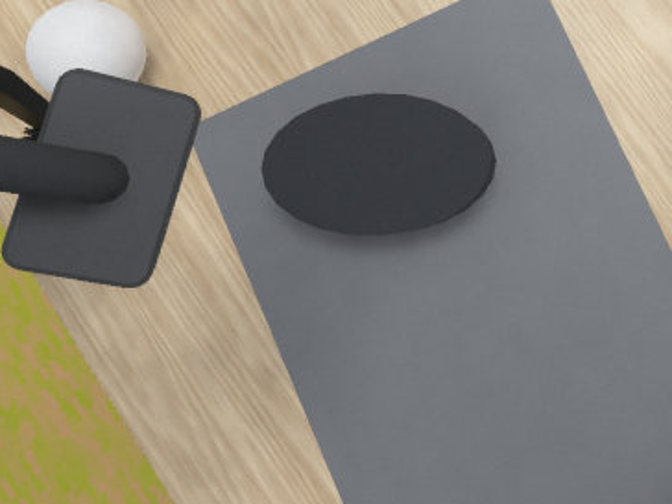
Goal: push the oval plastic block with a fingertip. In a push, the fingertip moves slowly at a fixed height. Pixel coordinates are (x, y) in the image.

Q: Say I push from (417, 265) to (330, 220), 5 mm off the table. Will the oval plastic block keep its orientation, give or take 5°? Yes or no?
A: No
